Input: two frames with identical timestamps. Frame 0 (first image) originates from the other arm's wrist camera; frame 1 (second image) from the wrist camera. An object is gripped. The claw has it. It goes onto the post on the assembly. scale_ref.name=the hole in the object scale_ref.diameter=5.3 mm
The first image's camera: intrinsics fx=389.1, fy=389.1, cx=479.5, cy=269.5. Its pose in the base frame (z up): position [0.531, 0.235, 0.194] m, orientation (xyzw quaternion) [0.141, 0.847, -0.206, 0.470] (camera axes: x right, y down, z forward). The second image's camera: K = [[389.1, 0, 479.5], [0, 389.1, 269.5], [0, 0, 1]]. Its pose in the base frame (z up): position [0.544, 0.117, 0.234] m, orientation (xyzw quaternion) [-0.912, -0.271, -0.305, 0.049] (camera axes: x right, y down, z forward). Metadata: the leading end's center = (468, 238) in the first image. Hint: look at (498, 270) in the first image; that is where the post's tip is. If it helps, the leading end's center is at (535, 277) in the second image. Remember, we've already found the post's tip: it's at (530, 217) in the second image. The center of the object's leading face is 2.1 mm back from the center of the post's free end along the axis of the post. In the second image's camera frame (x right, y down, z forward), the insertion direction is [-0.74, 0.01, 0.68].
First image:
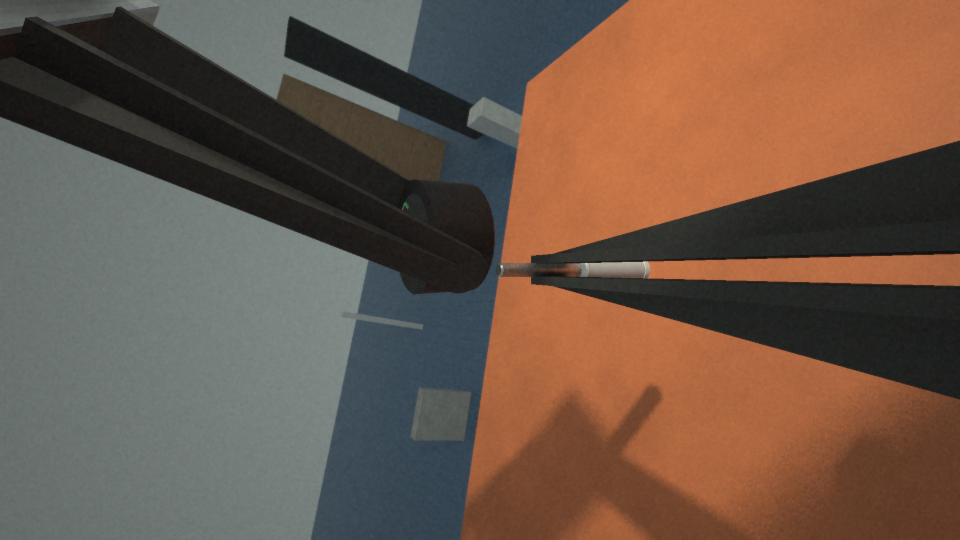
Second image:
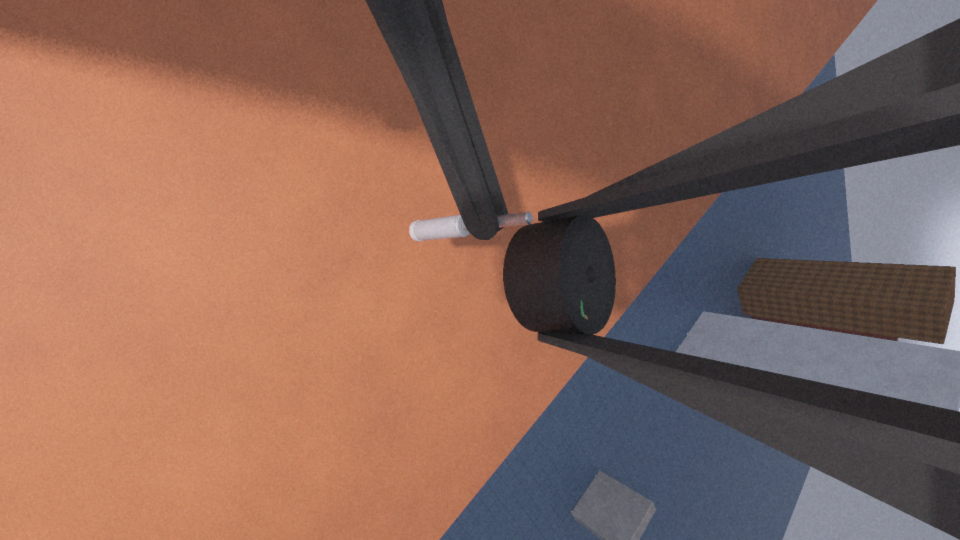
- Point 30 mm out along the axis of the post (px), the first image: (405, 270)
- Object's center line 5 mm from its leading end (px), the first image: (455, 237)
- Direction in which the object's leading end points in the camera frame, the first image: [0.87, -0.03, 0.49]
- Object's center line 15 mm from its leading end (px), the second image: (573, 275)
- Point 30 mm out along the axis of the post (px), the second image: (611, 208)
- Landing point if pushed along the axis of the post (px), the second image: (530, 277)
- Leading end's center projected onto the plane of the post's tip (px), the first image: (473, 238)
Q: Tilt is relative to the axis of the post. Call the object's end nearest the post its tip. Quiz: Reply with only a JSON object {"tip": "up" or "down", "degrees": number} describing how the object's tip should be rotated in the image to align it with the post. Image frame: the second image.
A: {"tip": "up", "degrees": 3}
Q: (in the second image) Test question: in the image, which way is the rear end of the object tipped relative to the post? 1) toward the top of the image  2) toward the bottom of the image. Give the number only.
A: 1
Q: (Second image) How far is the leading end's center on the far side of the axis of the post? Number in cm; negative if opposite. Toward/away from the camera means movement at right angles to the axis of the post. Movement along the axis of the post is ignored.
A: -0.16
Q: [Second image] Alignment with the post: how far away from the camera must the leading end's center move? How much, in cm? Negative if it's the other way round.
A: 0.16
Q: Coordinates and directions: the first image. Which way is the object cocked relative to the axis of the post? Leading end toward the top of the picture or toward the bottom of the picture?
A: Up
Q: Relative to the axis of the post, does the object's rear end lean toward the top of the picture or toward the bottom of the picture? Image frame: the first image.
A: Down
